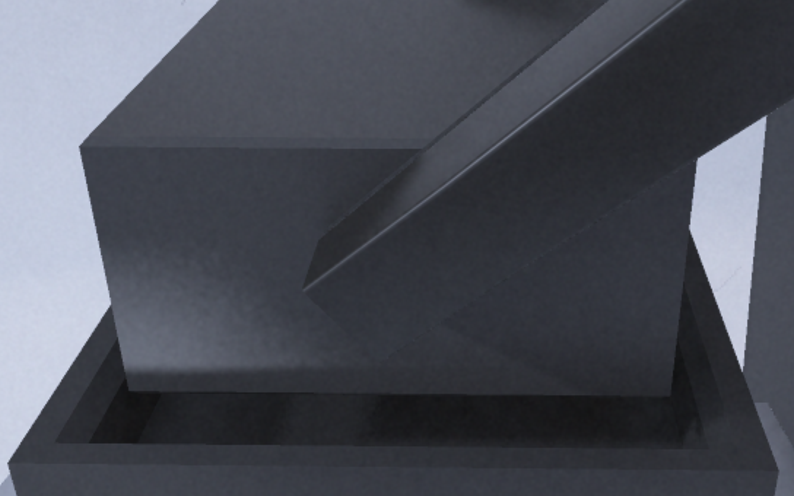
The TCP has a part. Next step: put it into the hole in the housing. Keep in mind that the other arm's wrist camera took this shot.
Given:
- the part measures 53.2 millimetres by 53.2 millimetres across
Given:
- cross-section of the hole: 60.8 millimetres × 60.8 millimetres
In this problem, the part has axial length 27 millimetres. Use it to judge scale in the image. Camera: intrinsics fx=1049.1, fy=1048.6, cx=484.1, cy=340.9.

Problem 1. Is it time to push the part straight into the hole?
Yes. It's lined up and straight, so guide it straight in.
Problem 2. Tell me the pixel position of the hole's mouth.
(417, 285)
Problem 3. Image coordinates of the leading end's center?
(417, 274)
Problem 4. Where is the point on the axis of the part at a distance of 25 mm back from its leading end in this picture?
(410, 69)
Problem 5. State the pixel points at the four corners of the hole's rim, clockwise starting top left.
(223, 186), (639, 189), (712, 437), (82, 430)
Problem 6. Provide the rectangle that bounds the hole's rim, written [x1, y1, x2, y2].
[82, 186, 712, 437]
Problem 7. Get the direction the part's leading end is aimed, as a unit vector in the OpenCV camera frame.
[0.00, 0.86, 0.52]
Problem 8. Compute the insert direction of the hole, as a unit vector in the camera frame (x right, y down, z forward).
[0.00, 0.86, 0.52]
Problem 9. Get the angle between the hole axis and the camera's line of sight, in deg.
62.0°
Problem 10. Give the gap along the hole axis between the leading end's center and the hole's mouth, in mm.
1 mm
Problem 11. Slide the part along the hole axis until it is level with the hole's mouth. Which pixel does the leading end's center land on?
(417, 285)
